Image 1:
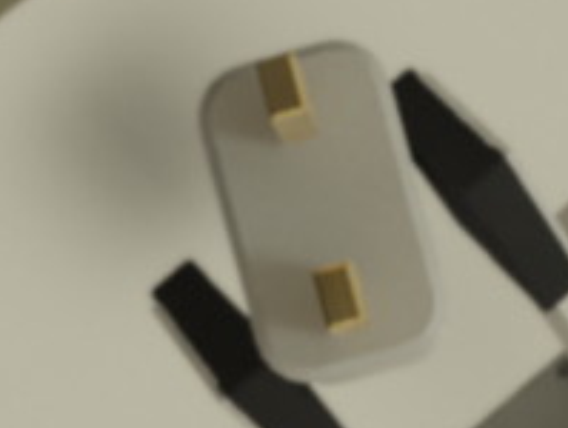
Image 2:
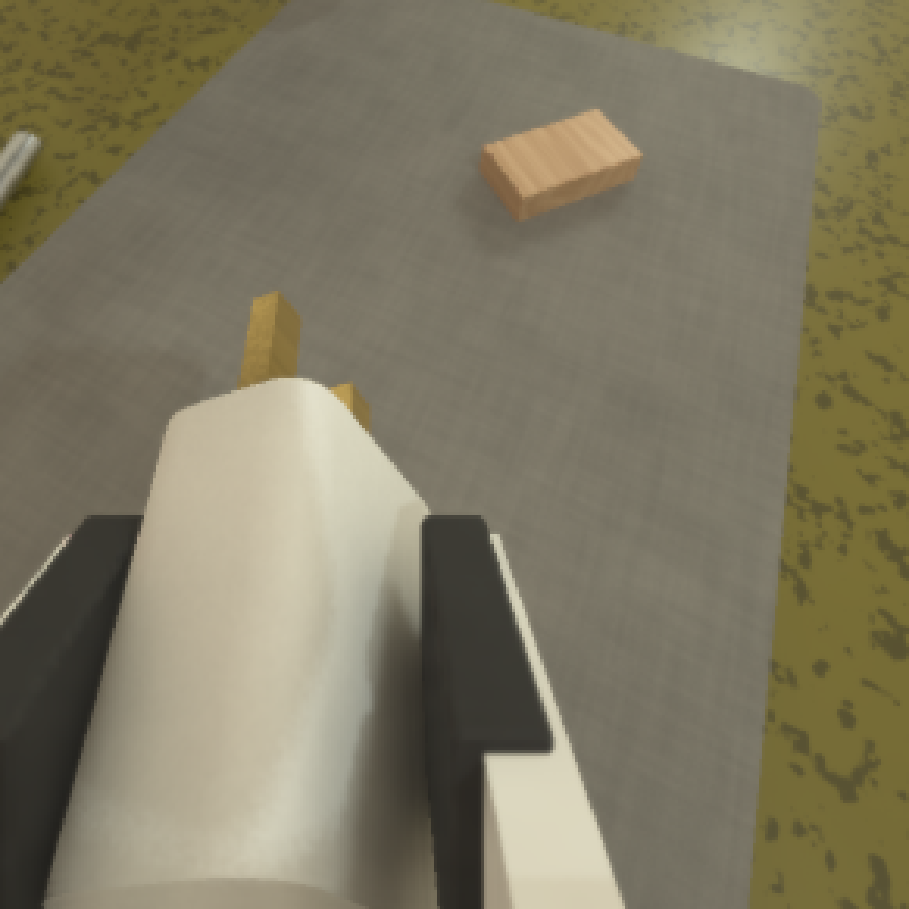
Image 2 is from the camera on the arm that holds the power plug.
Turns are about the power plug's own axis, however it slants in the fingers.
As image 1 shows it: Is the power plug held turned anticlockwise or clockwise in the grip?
clockwise
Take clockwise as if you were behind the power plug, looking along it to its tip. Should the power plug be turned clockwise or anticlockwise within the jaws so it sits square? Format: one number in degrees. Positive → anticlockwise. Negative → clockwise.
-25
